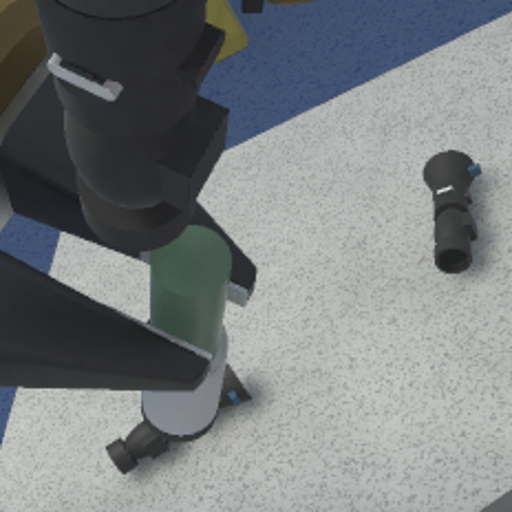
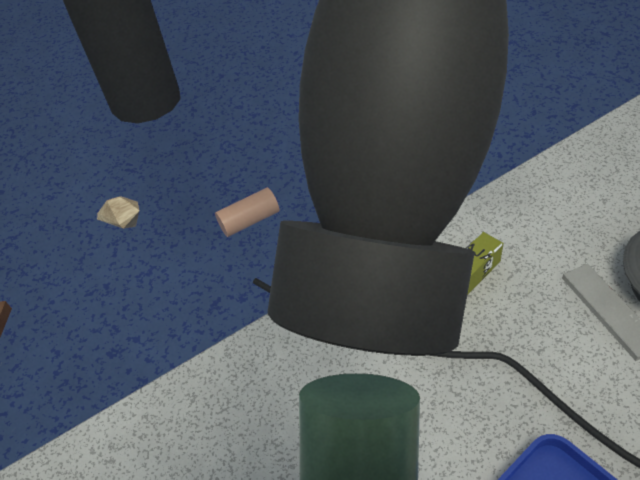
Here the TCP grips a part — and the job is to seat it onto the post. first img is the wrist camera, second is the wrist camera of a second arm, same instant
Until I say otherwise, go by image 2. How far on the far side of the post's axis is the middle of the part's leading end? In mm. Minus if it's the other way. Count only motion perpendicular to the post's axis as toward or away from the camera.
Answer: -11

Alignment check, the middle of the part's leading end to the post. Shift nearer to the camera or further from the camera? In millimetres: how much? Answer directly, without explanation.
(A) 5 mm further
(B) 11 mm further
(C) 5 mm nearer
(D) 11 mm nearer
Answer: B

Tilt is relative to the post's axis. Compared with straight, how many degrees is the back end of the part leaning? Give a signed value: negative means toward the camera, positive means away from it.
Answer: +4°

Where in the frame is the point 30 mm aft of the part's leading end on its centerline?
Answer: (407, 41)

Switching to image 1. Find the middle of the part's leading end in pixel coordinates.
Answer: (138, 198)

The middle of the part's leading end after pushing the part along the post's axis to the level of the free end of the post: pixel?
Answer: (139, 233)

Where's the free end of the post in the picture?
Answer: (191, 260)

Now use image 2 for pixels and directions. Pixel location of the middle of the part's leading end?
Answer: (361, 327)

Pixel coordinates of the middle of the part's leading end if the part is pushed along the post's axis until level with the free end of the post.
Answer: (360, 433)

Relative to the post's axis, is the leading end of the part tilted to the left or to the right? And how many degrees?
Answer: left, 8°

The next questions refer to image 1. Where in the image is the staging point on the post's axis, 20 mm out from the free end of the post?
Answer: (195, 201)

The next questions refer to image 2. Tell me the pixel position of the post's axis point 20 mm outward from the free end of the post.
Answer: (360, 238)

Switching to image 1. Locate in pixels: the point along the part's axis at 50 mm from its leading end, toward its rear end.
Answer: (125, 38)

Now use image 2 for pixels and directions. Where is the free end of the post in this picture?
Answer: (359, 394)

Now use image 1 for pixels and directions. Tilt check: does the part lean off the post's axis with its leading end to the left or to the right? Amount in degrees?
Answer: right, 1°
